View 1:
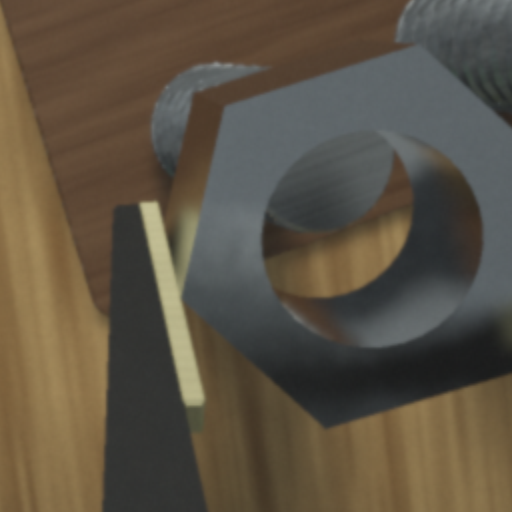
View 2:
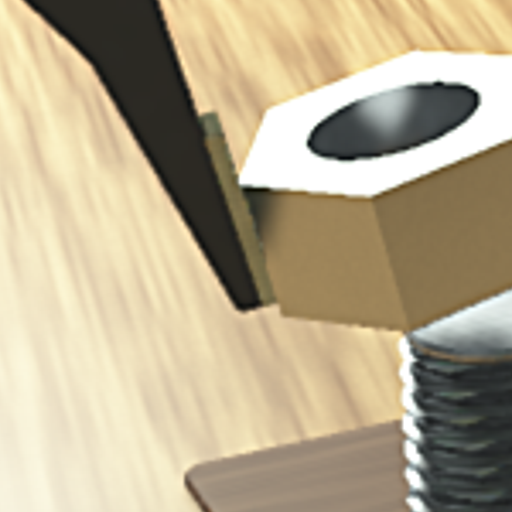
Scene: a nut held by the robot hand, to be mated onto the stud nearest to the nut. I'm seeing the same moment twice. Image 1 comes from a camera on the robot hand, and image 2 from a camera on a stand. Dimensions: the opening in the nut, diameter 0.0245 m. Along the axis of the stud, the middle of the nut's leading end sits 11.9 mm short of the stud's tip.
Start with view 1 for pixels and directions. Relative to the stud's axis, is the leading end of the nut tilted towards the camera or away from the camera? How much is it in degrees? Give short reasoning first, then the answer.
Leading end at (318, 205)
20 mm back along its center line: (370, 238)
If it were straight, that would be at (407, 236)
The difference has a component of 32.6 px towards the camera
At about 8.07 px/mm, that's 32.6 / 8.07 = 4.0 mm
Its back end leans asin(4.0 / 20) = 12° that way, so its leading end points away from the camera
Answer: 12 degrees away
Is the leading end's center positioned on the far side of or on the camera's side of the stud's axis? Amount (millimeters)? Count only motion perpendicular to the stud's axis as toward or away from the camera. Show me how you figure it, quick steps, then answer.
View 1: leading end at (318, 205), stud at (323, 154)
View 2: leading end at (432, 255), stud at (485, 316)
Let g be the gap along the axis, d the offset away from view 1's camera, and s the offset downward in view 1
s ≈ 6.9 mm
In view 1 it looks 0.8 mm out along the axis: 0.49 g + 0.87 d - 0.04 s = 0.8
In view 2 it looks 8.5 mm out along the axis: 0.91 g - 0.09 d - 0.41 s = 8.5
Solving: g = 11.9 mm, d = -5.5 mm
Answer: 5.5 mm to the camera's side
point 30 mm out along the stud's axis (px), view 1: (456, 186)
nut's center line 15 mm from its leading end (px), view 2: (403, 156)
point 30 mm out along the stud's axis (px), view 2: (477, 113)
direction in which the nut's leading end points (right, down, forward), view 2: [0.24, 0.90, 0.38]
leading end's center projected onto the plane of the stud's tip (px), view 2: (435, 335)
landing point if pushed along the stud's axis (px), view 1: (276, 191)
